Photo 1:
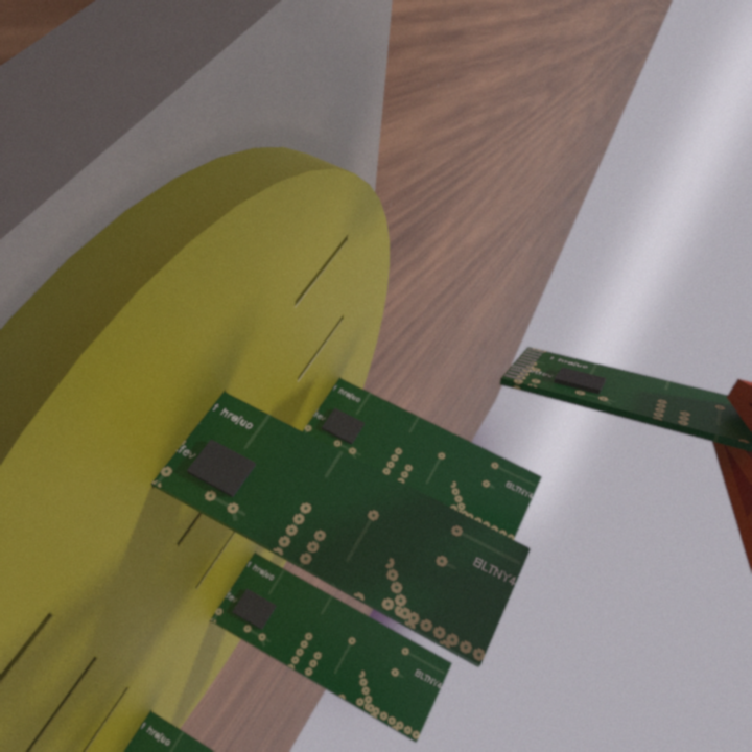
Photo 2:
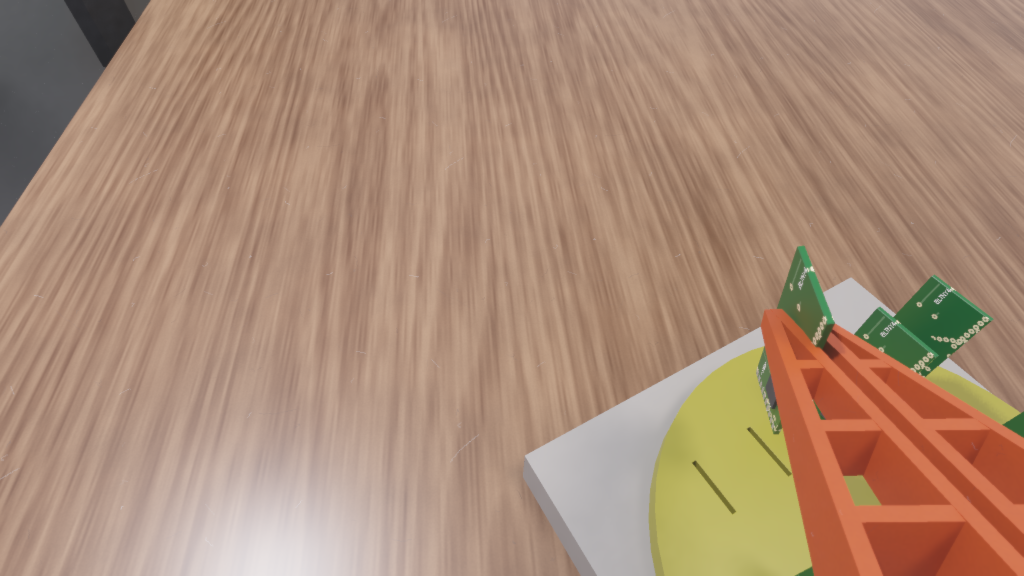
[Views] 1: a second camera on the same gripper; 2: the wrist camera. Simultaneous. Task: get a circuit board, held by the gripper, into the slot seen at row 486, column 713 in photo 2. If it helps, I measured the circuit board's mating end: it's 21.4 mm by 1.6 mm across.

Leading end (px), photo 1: [514, 364]
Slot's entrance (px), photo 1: [322, 269]
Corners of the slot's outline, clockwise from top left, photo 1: [347, 234], [347, 240], [295, 307], [295, 301]
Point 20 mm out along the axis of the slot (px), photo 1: [406, 308]
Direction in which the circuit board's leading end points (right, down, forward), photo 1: [-0.90, -0.25, 0.36]
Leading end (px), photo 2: [766, 402]
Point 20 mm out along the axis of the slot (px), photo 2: [731, 465]
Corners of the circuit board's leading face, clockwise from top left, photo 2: [755, 372], [760, 371], [778, 434], [773, 434]
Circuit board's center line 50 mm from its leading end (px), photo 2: [799, 322]
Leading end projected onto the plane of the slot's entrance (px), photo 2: [723, 456]
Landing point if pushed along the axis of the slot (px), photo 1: [337, 283]
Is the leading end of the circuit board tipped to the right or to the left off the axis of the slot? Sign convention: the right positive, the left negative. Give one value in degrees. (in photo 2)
13
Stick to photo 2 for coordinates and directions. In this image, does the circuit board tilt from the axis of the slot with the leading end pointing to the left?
No
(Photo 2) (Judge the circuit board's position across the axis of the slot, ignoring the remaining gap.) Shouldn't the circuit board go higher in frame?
No
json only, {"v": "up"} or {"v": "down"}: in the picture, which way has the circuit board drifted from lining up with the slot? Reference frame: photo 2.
{"v": "up"}
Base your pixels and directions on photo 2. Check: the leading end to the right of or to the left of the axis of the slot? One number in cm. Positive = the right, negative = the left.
0.64
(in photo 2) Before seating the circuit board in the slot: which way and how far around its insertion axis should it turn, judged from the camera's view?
counterclockwise 29°
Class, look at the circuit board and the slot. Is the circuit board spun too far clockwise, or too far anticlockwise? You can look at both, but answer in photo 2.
clockwise
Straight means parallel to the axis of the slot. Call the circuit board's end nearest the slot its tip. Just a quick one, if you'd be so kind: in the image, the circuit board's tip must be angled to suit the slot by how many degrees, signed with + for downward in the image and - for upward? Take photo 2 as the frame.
+4°
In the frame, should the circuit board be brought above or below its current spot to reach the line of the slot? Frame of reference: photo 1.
Above
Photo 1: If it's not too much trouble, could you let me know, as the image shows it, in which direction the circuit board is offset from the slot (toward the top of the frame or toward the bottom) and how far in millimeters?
Toward the bottom of the frame, 1.4 mm
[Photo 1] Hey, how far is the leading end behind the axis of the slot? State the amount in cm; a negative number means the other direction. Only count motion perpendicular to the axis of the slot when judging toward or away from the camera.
1.31
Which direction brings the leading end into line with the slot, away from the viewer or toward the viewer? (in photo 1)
Toward
